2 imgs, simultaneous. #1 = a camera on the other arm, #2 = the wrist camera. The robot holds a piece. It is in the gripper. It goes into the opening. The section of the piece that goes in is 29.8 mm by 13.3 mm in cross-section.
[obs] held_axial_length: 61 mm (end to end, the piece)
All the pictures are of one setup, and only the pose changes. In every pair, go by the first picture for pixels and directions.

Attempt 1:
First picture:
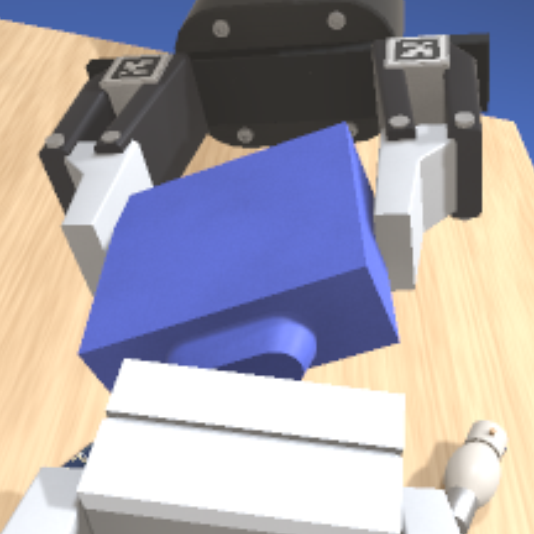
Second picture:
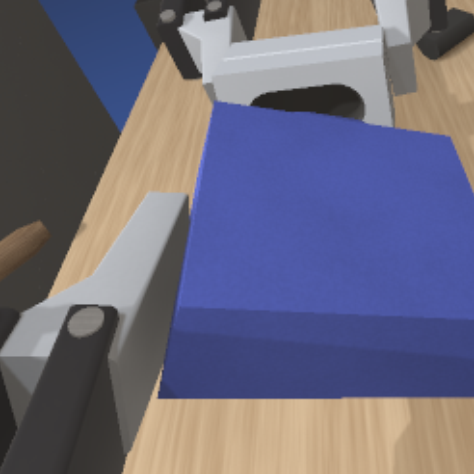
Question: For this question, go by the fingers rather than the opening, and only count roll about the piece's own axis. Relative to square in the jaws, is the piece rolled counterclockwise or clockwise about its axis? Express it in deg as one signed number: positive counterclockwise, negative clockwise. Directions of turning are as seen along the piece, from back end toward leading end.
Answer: -13.0
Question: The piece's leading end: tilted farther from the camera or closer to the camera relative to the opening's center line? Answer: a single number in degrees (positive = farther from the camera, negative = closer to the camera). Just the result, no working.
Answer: -8.5
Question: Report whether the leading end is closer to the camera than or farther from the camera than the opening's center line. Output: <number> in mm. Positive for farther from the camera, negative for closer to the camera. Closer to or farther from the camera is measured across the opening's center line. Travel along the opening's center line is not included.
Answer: +2.2
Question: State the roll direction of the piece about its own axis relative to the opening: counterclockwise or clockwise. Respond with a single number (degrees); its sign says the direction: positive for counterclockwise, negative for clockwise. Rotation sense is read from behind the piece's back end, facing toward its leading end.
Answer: -24.5
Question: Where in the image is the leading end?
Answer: (238, 383)

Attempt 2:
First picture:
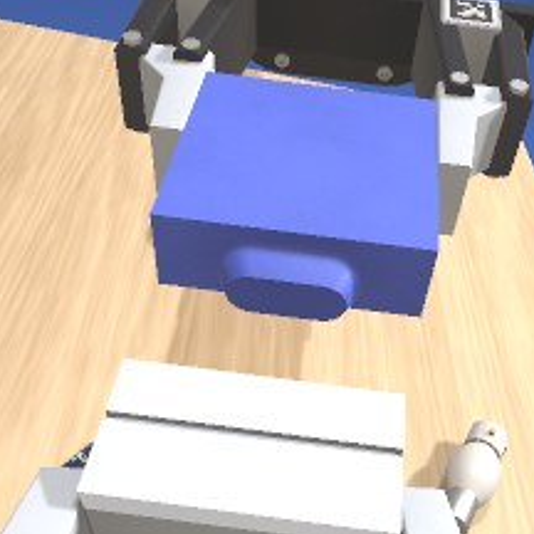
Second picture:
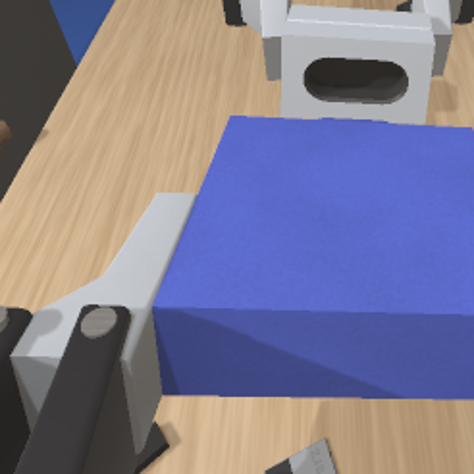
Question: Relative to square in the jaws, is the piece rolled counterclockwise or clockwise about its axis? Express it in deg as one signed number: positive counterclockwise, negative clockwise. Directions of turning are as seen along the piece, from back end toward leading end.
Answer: 0.0
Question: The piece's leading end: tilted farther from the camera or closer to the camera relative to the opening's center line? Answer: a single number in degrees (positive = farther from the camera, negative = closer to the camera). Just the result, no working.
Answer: 0.0
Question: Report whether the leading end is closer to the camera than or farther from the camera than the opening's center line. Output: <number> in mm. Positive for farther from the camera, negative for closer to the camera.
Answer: 0.0
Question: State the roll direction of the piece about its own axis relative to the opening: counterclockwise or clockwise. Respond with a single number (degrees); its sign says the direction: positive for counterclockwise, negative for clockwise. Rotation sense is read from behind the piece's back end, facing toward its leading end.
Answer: 0.0
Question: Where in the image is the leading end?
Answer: (285, 299)

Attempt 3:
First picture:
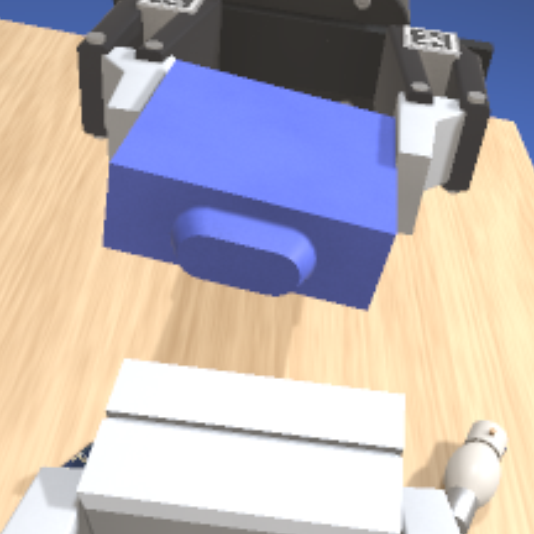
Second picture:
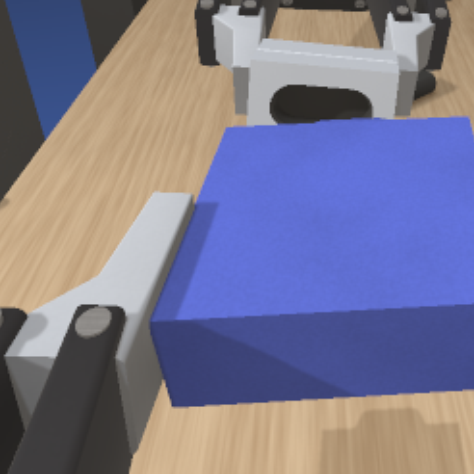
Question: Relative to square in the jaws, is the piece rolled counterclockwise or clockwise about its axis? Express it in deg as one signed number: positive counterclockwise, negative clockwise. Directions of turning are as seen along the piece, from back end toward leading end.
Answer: +6.6
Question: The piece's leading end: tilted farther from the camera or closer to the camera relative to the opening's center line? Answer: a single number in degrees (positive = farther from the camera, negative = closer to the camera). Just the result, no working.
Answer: -9.6
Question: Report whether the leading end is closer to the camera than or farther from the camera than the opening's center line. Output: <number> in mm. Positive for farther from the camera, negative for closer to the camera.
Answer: -5.2
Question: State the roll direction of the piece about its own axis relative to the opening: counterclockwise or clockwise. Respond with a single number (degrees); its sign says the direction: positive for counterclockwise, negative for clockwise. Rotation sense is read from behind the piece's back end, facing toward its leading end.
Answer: +8.6
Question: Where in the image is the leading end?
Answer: (238, 266)

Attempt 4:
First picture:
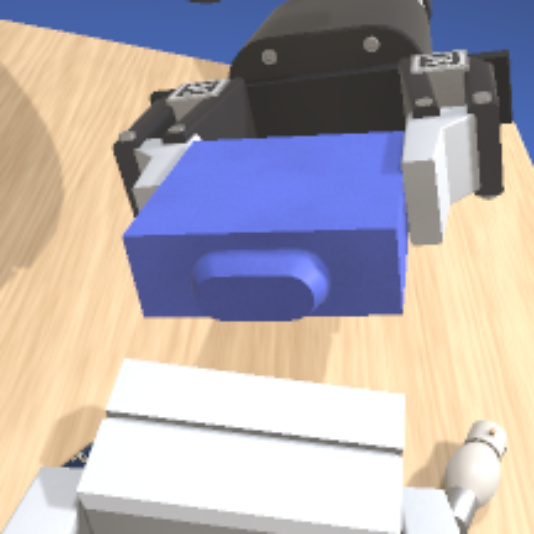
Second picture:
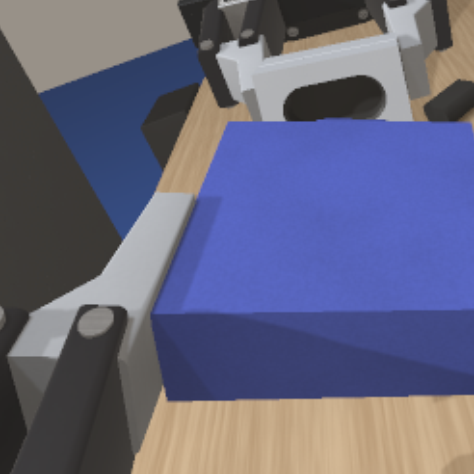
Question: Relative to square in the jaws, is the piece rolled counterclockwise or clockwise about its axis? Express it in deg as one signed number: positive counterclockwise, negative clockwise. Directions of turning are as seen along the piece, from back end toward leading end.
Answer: +3.2
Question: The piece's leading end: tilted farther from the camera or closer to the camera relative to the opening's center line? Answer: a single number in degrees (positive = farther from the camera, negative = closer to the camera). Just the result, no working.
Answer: -14.5
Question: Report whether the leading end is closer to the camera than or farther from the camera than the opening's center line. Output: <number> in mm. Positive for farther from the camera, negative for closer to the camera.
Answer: +1.7
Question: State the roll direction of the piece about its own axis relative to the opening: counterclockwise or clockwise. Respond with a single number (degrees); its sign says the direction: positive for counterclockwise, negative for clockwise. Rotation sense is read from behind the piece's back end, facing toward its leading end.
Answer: -12.4
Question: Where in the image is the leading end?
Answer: (253, 298)

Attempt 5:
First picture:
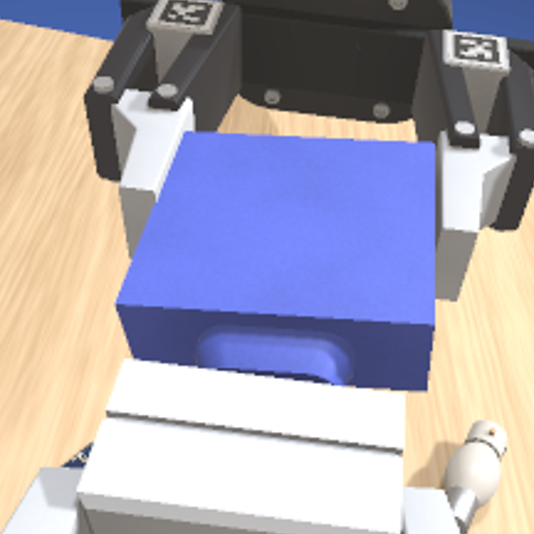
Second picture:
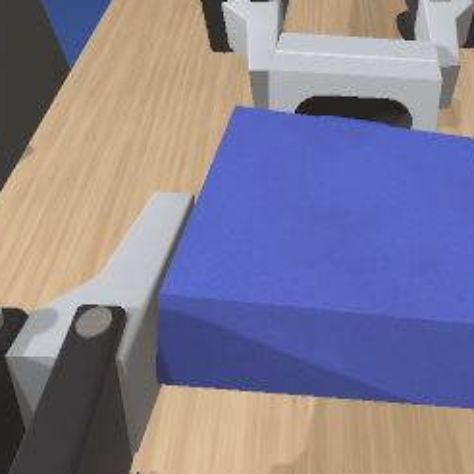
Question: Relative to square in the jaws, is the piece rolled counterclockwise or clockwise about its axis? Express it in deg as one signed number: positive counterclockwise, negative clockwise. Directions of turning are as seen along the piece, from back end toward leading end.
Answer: -5.8
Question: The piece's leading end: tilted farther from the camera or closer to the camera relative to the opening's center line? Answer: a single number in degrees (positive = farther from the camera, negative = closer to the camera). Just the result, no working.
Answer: 0.0
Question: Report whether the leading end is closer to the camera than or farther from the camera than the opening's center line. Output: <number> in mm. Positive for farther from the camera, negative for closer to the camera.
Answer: 0.0
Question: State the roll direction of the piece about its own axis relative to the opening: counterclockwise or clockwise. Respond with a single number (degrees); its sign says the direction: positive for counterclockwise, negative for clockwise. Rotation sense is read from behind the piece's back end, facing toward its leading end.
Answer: -5.8
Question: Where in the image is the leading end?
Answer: (269, 388)
